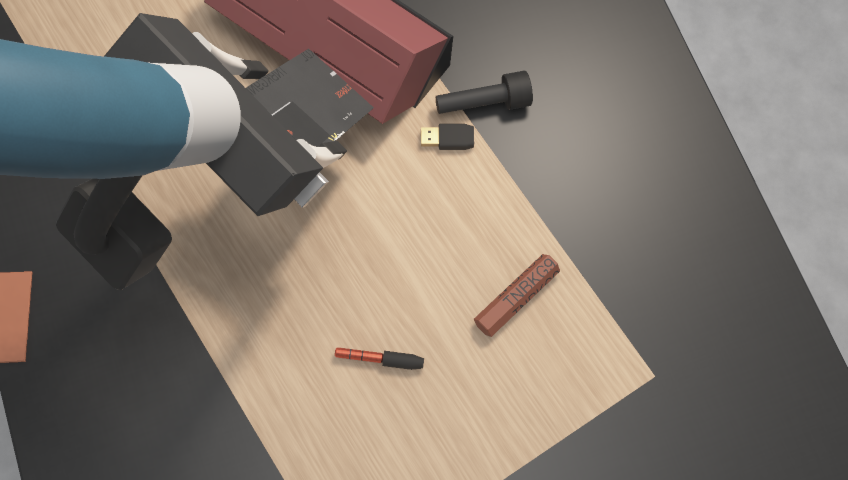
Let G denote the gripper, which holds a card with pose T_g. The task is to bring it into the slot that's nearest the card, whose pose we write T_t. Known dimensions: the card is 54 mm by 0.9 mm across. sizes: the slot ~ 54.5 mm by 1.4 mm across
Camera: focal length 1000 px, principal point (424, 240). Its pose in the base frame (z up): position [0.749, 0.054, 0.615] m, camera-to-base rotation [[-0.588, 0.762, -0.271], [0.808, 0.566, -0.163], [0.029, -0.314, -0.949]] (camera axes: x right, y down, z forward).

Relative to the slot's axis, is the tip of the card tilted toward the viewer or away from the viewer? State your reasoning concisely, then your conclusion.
If it were straight, the card would be seen about 33° from end-on
It's seen about 29° from end-on
Its rear end leans 33 - 29 = 4° toward the viewer, so its tip points away from the viewer
Final answer: Away
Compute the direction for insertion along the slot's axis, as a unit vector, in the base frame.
[-0.75, 0.00, -0.66]
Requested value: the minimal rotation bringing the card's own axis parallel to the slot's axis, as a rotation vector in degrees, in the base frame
[4, 0, -5]
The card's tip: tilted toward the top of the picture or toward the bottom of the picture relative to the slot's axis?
Up
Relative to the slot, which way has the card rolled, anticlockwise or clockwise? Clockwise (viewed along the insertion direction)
Clockwise
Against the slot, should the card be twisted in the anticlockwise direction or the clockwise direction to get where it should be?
anticlockwise
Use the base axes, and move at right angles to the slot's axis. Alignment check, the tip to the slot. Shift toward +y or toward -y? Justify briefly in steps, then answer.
Move toward the bottom of the picture ≈ 0.2 mm, along [0.39, 0.81, -0.44]
Move away from the viewer ≈ 5.3 mm, along [0.54, -0.59, -0.61]
y: 0.2 × 0.81 + 5.3 × -0.59 = -3.0 mm
Final answer: -y
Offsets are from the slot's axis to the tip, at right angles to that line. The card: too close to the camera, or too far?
Too close
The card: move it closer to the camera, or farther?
Farther
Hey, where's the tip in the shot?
(341, 78)
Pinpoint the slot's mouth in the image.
(347, 75)
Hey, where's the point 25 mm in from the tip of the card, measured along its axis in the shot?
(324, 90)
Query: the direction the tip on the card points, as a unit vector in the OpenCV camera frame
[0.33, -0.43, 0.84]
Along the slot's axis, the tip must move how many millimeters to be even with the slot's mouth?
16.4 mm
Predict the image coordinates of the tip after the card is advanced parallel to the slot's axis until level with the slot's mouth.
(353, 72)
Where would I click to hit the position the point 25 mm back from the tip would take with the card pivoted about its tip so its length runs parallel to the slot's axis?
(320, 87)
